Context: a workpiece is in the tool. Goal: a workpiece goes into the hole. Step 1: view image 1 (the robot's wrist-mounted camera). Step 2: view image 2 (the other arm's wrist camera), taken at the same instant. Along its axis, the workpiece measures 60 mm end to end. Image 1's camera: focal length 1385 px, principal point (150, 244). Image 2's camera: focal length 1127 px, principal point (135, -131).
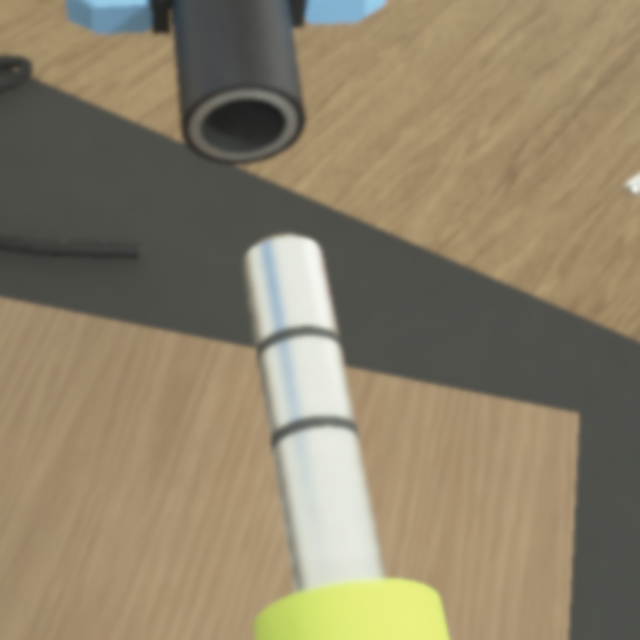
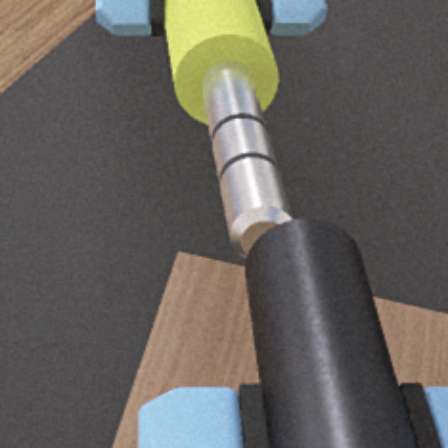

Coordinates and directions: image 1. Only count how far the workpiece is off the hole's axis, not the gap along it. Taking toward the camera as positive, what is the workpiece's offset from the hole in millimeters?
-4.6 mm
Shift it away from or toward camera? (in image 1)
Toward
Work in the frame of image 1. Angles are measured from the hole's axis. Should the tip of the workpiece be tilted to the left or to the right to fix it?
The tip should be tilted to the right.
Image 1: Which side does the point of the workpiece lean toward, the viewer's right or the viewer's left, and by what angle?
The viewer's left, 3°
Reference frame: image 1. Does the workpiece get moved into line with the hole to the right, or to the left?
left
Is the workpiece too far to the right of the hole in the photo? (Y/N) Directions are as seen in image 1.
Y
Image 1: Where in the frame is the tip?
(280, 250)
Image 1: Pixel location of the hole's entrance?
(243, 125)
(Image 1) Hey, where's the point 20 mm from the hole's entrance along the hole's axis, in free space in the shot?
(267, 337)
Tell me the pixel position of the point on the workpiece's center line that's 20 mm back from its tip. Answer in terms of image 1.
(321, 479)
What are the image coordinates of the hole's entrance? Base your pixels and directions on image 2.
(303, 268)
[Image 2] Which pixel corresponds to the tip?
(264, 240)
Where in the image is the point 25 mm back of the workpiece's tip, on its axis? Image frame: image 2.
(231, 102)
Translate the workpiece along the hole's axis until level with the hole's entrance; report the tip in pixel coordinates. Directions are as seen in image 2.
(275, 309)
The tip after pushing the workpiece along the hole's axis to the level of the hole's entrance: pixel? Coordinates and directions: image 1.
(268, 157)
